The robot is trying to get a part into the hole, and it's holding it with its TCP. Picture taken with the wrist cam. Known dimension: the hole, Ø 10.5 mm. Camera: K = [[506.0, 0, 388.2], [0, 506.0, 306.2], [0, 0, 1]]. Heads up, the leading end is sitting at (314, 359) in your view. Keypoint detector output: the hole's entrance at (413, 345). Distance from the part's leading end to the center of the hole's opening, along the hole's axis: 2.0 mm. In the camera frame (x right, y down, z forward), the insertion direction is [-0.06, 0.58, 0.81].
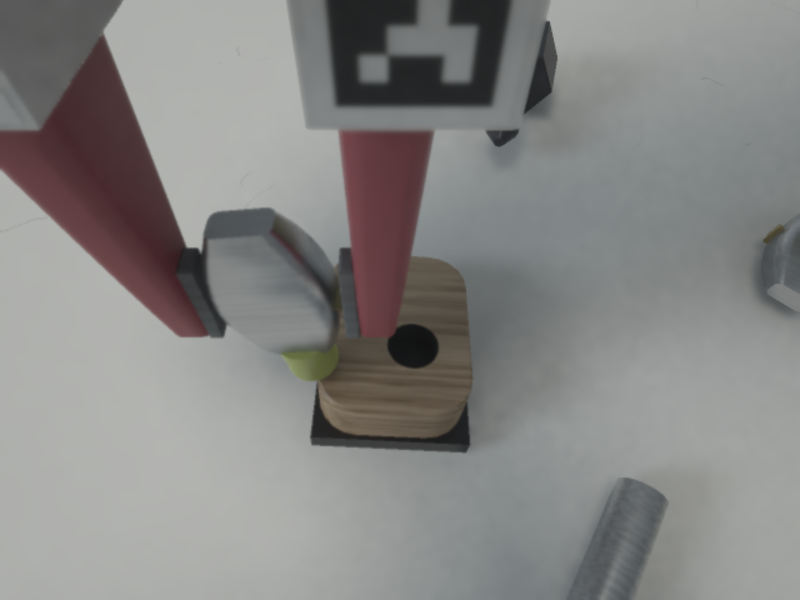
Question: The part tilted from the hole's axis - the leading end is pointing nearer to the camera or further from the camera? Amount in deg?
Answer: further, 2 deg
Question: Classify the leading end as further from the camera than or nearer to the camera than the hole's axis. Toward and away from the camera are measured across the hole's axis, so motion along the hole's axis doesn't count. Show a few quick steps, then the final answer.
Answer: Leading end at (314, 359), hole at (413, 345)
Gap along the axis ≈ 2.0 mm
Pushed straight in, it lands at (315, 364)
Its miss has a component of 22.7 px nearer to the camera
Scale that way ≈ 4.26 px/mm
Offset = 22.7 / 4.26 = 5.3 mm
Answer: nearer
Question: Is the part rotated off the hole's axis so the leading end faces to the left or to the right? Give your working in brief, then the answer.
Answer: Leading end at (314, 359)
30 mm back along its center line: (263, 266)
If it were straight, that would be at (302, 260)
The difference has a component of 39.3 px to the left
At about 6.77 px/mm, that's 39.3 / 6.77 = 5.8 mm
Its rear end leans asin(5.8 / 30) = 11° that way, so its leading end points to the right
Answer: right
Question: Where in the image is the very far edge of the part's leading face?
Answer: (316, 338)
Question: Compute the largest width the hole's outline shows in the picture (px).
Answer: 50 px
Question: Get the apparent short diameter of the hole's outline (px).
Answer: 43 px
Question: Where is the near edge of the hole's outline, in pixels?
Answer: (413, 367)
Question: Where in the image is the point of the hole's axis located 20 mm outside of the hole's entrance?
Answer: (424, 287)
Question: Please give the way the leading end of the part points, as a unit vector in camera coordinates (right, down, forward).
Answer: [0.14, 0.55, 0.83]
